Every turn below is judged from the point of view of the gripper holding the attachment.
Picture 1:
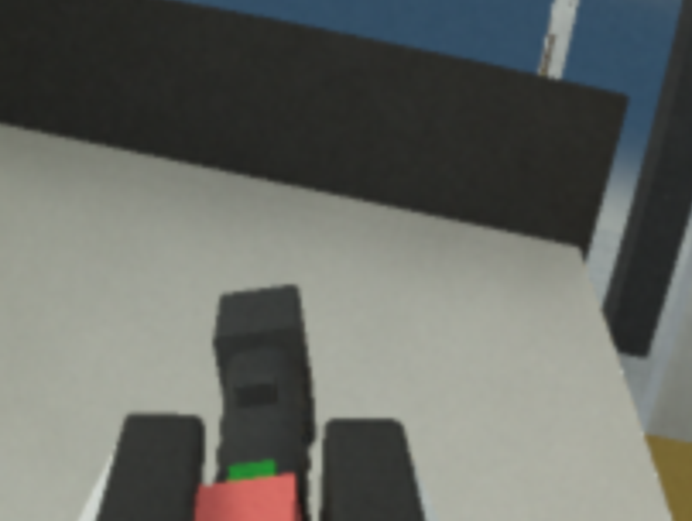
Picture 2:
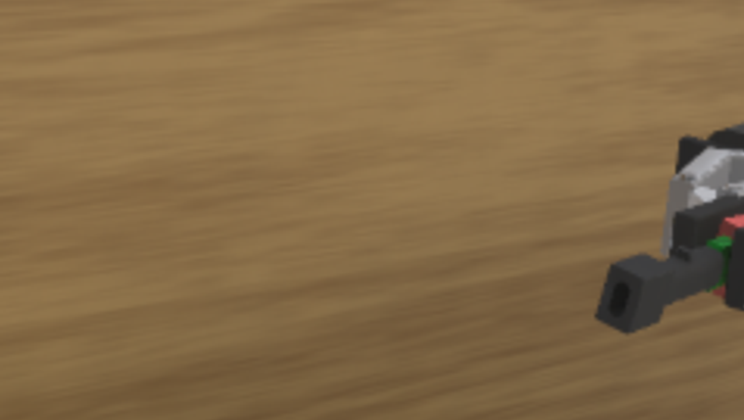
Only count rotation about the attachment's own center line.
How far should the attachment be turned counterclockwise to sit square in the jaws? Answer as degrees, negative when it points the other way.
-10
